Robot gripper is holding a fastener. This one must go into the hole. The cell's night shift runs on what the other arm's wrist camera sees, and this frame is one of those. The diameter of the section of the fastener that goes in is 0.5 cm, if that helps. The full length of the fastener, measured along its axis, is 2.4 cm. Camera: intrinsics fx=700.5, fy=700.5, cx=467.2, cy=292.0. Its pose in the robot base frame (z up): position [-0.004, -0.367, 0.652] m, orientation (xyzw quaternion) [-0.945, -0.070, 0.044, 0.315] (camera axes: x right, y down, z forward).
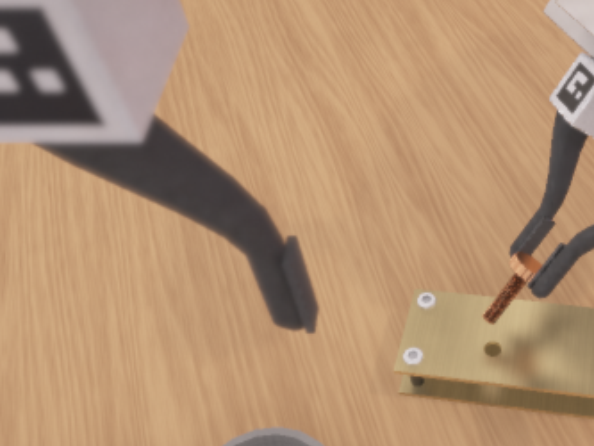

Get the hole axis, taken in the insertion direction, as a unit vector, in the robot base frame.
[0.00, 0.00, -1.00]

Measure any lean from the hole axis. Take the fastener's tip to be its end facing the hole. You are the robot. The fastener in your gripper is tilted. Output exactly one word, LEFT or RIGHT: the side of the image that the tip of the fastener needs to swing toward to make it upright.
RIGHT

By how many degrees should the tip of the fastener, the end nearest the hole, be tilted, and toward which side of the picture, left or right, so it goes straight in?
35° to the right

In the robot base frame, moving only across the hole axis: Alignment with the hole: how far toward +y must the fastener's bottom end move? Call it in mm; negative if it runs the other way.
-4

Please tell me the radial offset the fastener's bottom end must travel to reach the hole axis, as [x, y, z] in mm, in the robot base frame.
[1.7, -3.7, 0.0]

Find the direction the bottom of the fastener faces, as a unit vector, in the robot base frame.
[-0.51, -0.41, -0.75]

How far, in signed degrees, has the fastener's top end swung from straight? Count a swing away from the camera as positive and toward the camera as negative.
+23°

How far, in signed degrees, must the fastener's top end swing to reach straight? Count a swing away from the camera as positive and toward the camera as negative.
-23°

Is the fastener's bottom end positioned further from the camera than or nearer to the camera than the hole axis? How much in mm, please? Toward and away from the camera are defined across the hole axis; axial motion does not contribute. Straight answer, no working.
further, 4 mm

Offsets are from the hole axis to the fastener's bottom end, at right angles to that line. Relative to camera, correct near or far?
Near

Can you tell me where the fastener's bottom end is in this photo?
(488, 319)

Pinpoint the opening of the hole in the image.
(492, 348)

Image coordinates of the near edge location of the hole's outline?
(492, 356)

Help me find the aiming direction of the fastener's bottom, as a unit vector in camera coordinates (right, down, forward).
[-0.54, 0.73, 0.42]

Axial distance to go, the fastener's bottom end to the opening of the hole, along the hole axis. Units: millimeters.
12 mm

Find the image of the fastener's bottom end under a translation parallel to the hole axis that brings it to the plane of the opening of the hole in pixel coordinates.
(489, 339)

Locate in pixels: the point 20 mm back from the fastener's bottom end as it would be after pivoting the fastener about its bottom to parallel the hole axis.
(487, 281)

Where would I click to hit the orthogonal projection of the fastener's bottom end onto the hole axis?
(492, 329)
